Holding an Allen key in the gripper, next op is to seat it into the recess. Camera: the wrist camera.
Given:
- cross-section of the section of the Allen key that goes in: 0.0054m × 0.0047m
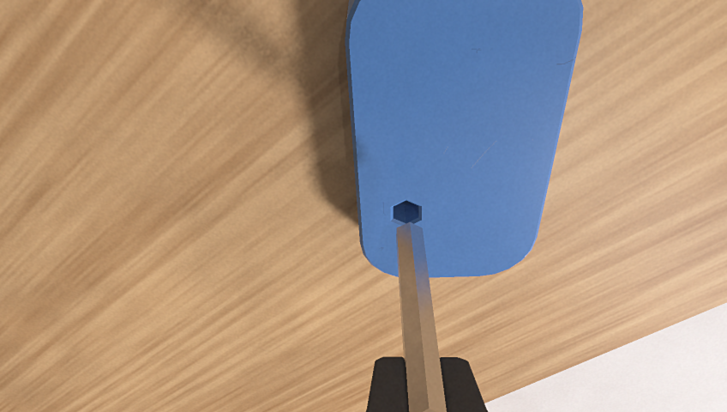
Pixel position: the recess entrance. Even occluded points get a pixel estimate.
(406, 213)
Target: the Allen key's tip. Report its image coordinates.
(408, 232)
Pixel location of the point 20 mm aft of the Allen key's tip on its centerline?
(417, 317)
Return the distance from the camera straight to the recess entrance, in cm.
10.4 cm
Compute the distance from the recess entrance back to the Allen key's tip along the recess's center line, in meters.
0.0108 m
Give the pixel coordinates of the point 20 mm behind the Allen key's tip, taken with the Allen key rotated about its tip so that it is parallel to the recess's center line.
(417, 317)
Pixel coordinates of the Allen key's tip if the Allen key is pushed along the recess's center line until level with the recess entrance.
(405, 197)
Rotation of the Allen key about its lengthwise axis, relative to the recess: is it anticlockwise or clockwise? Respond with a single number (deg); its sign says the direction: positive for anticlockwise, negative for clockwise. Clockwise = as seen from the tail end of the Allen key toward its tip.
-3
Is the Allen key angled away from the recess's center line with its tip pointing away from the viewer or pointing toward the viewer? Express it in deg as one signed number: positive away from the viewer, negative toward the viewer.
0
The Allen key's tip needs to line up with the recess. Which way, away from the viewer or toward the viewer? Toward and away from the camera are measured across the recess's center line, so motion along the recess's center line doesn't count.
away
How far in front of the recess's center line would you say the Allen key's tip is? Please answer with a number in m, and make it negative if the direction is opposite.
+0.0043
